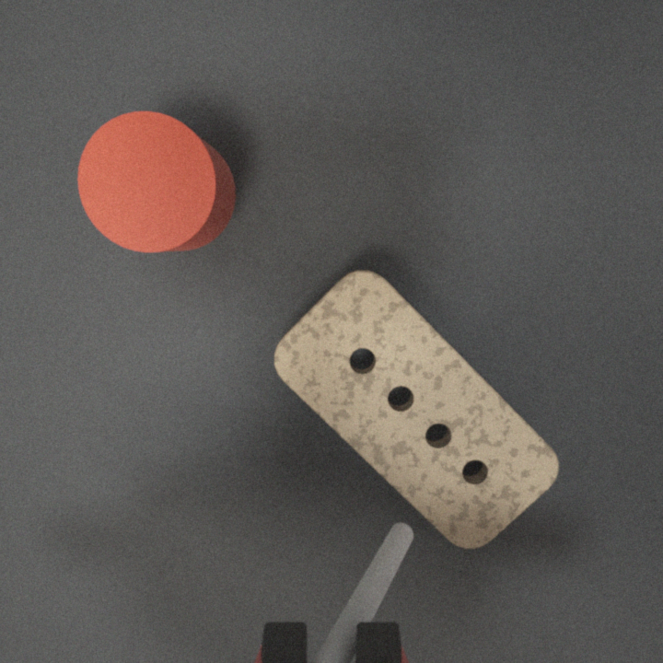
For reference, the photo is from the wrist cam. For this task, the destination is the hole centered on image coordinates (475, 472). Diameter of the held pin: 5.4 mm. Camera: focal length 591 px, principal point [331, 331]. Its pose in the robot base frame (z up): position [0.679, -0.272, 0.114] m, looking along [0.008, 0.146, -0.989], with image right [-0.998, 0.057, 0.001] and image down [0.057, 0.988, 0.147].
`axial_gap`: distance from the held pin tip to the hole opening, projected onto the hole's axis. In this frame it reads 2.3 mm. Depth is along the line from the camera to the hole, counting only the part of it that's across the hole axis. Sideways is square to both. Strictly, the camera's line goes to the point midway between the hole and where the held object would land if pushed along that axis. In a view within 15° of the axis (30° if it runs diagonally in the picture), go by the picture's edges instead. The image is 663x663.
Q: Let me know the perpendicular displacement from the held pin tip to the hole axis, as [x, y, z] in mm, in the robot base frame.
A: [-17.9, -13.0, 0.0]
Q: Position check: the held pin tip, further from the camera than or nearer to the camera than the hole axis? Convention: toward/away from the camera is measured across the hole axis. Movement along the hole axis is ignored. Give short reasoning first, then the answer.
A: Leading end at [402, 532], hole at [475, 472]
Gap along the axis ≈ 2.3 mm
Pushed straight in, it lands at [401, 528]
Its miss has a component of 24.9 px further from the camera
Scale that way ≈ 3.99 px/mm
Offset = 24.9 / 3.99 = 6.2 mm
Answer: further
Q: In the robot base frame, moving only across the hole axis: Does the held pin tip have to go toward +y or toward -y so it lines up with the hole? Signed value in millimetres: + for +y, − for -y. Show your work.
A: Move to the right ≈ 21.2 mm, along [-0.94, -0.34, 0.00]
Move further from the camera ≈ -6.2 mm, along [-0.34, 0.94, 0.00]
y: 21.2 × -0.34 + -6.2 × 0.94 = -13.0 mm
Answer: -13.0
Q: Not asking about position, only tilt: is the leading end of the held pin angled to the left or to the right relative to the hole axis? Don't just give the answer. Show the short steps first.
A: Leading end at [402, 532]
30 mm back along its center line: [361, 607]
If it were straight, that would be at [422, 611]
The difference has a component of 55.9 px to the left
At about 5.32 px/mm, that's 55.9 / 5.32 = 10.5 mm
Its tail end leans asin(10.5 / 30) = 20° that way, so its leading end points to the right
Answer: right
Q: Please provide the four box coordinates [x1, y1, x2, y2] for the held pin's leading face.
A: [393, 523, 411, 541]
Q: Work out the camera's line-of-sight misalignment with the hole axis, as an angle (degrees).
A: 25°
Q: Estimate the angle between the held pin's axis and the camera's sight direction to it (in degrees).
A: 32°
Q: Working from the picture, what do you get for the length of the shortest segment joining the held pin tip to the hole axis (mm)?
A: 22.1 mm
